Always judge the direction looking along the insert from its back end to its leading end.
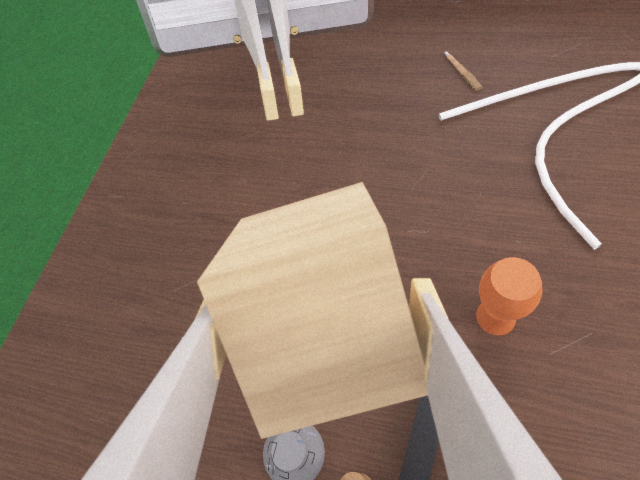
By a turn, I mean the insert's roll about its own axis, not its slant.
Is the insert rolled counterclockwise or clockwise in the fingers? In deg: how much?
17° counterclockwise
